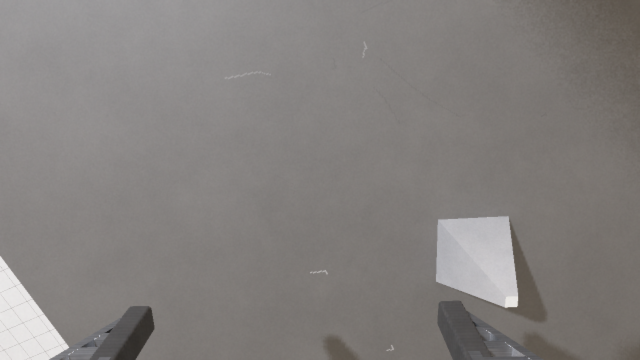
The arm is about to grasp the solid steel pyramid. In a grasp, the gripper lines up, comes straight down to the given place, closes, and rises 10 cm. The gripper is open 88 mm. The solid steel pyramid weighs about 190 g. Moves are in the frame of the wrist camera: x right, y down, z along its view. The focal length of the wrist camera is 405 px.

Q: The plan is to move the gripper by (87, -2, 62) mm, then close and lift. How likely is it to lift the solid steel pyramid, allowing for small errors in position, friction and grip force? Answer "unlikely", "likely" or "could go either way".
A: likely
